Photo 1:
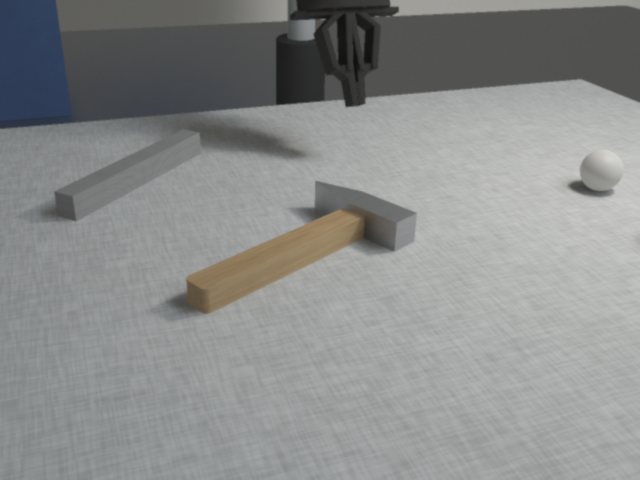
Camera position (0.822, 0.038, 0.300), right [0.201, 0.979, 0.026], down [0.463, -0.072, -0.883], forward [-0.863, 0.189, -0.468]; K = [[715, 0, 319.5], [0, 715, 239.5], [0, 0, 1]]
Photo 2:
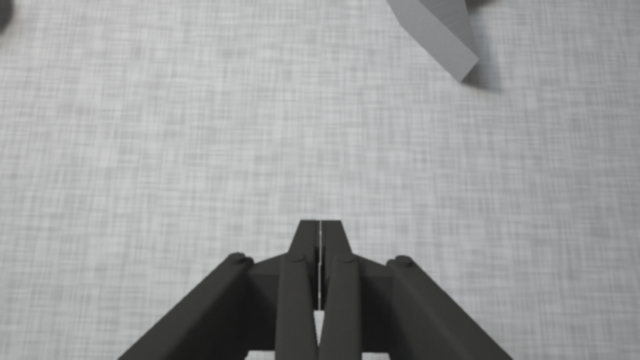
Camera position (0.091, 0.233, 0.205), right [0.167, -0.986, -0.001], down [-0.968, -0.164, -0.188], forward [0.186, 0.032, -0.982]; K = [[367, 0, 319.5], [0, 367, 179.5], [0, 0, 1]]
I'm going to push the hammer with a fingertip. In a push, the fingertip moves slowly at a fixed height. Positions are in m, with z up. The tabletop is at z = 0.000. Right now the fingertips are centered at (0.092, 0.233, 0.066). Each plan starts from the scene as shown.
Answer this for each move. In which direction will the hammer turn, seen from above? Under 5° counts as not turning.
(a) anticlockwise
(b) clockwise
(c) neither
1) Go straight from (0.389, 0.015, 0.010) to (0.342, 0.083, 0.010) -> c
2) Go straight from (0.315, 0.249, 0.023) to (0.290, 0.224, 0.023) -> c
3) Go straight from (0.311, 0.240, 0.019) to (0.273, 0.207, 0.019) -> c
